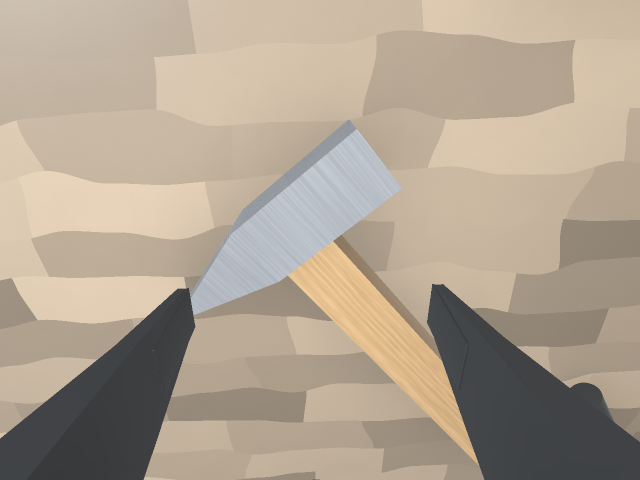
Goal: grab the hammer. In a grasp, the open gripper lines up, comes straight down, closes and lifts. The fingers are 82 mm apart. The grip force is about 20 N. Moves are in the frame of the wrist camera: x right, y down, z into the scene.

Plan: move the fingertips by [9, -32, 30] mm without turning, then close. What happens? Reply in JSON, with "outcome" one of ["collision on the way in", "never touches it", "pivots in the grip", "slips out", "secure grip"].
{"outcome": "collision on the way in"}

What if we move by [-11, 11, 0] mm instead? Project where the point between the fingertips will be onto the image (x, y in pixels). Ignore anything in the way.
[280, 338]

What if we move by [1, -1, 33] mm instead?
[316, 291]

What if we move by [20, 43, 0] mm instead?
[370, 429]

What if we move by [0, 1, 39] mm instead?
[313, 292]
